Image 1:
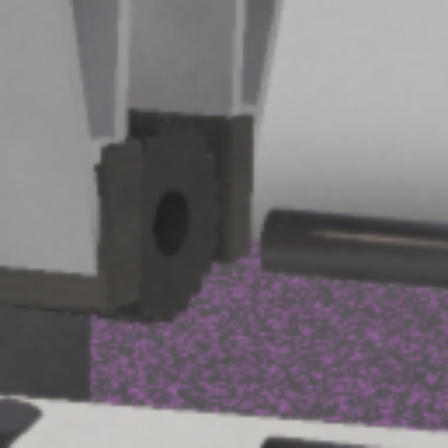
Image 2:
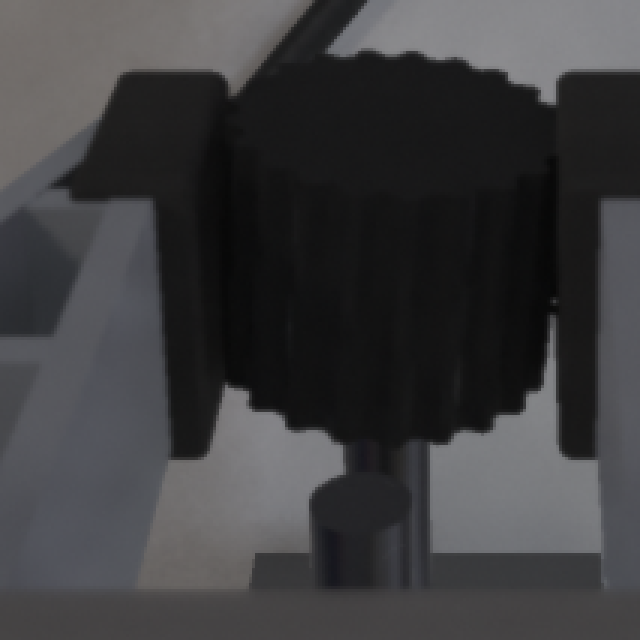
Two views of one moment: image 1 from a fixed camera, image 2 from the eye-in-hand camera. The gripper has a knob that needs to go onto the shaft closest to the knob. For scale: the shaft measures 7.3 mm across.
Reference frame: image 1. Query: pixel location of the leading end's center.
(171, 223)

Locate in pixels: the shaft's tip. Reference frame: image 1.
(272, 240)

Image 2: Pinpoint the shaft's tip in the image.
(360, 502)

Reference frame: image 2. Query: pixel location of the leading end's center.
(382, 352)

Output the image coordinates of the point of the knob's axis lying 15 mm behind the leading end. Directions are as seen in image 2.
(397, 155)

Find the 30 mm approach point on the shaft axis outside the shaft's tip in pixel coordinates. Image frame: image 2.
(348, 118)

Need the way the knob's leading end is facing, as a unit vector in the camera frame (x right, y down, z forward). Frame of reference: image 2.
[-0.09, 0.93, 0.36]

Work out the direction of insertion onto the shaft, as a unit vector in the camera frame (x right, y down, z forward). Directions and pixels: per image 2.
[0.00, 0.93, 0.36]

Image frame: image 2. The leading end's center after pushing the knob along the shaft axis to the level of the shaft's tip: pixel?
(387, 507)

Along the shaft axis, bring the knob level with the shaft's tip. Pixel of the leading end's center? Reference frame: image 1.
(279, 232)

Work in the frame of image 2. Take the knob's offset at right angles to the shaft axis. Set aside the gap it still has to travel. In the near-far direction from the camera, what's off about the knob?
It's too near the camera.

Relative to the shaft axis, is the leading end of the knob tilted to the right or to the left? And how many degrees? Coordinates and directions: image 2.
Left, 5°

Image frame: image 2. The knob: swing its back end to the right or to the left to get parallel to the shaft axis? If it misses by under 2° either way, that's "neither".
Left
